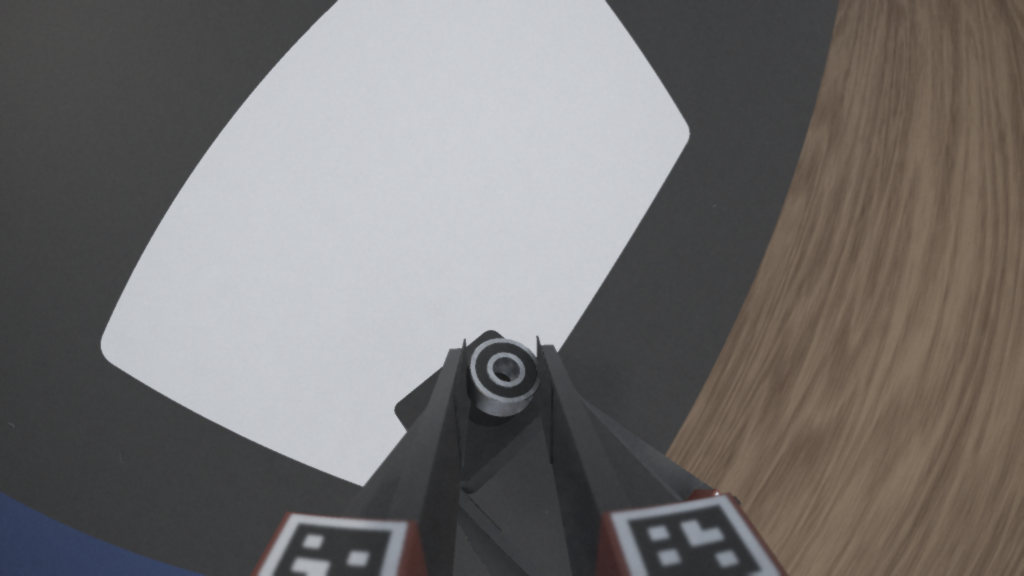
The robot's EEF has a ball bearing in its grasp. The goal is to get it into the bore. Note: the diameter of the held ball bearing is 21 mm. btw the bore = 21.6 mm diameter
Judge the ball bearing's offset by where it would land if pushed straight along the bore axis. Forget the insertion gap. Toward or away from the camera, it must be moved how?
Away from the camera

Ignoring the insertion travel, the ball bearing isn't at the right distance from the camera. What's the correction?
Move it farther from the camera.

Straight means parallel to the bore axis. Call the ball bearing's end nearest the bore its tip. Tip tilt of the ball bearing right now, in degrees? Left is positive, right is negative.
+16°

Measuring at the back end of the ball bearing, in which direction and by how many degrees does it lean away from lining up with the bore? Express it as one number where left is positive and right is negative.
-16°

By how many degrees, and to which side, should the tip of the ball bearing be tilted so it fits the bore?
16° to the right

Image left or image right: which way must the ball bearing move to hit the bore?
Image left

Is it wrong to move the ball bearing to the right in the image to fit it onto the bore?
Yes
